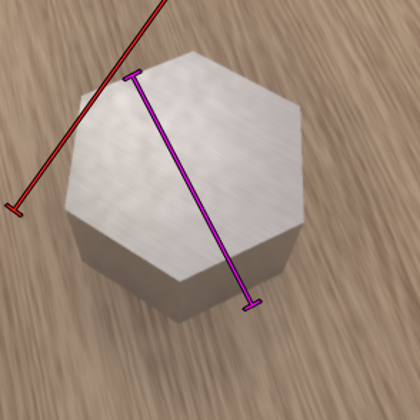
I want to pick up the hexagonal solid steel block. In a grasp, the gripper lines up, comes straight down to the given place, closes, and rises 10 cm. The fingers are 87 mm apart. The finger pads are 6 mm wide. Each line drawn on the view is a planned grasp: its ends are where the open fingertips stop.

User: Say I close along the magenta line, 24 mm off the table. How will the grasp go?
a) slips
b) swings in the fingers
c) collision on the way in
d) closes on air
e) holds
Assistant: e
